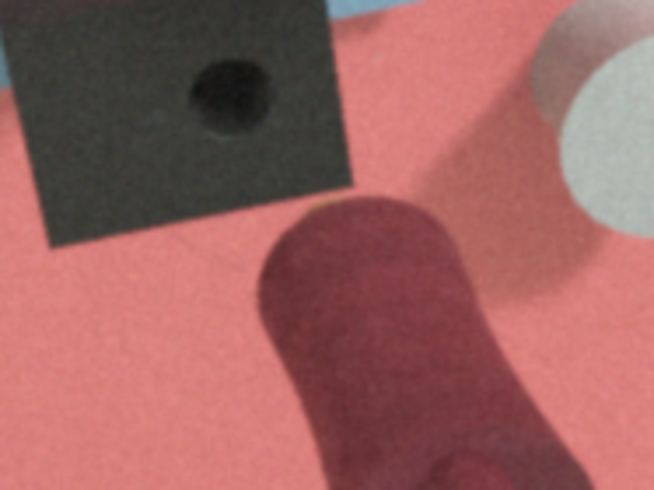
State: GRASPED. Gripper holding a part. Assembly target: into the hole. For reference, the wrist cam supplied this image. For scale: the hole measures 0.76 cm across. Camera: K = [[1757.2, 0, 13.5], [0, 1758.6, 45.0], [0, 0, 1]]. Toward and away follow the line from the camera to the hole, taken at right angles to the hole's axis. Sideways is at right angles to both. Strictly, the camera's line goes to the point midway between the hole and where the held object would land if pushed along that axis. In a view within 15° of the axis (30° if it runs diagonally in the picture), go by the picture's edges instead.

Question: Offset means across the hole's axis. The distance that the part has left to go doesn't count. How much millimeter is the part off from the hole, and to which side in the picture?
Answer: 3.8 mm to the right
